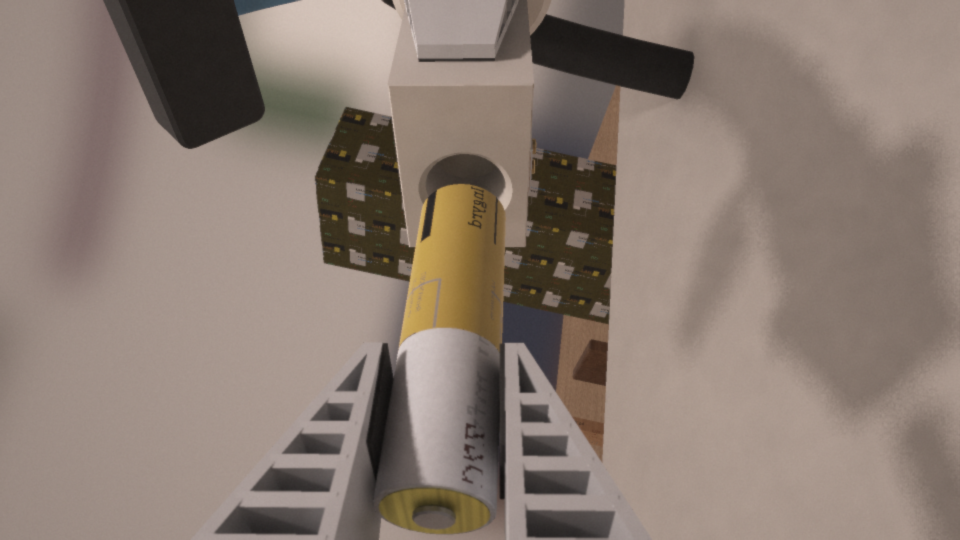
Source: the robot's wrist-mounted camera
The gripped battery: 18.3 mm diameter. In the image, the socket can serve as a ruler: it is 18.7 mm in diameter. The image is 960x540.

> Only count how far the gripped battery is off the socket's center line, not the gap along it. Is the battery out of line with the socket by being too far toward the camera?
Yes
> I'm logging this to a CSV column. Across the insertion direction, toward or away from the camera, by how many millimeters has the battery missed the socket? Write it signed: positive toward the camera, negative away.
2.1
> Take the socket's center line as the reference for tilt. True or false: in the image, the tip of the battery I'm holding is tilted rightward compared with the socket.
True
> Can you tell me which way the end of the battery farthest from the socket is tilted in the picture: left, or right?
Left
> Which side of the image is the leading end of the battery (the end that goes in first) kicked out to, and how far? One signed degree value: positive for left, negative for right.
-2°
